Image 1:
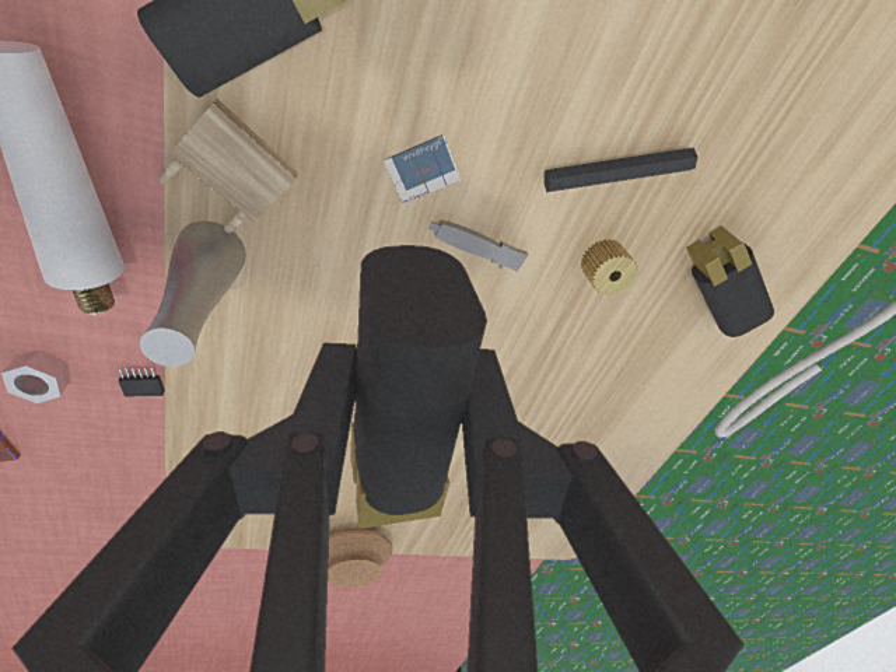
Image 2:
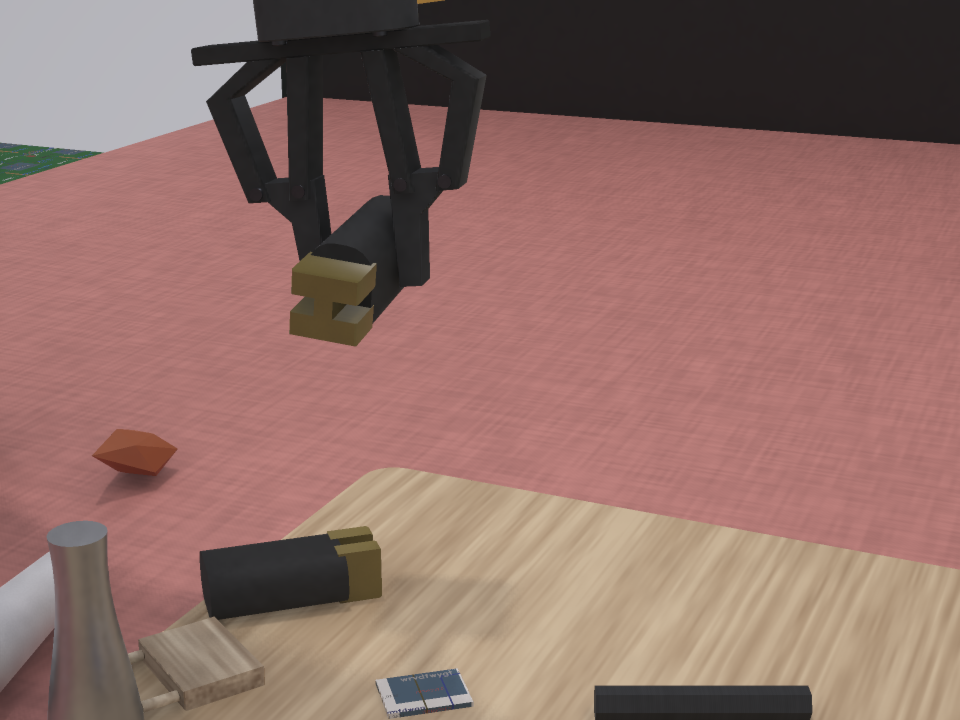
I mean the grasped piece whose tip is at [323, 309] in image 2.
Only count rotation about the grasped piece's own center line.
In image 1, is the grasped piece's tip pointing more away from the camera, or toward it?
away
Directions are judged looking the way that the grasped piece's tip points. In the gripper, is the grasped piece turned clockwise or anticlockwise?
anticlockwise
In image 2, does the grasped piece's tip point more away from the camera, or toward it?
toward
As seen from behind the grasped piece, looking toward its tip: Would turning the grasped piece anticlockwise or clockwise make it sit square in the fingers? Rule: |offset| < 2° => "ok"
clockwise
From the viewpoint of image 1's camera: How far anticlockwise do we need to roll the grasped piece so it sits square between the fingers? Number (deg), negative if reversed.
-12
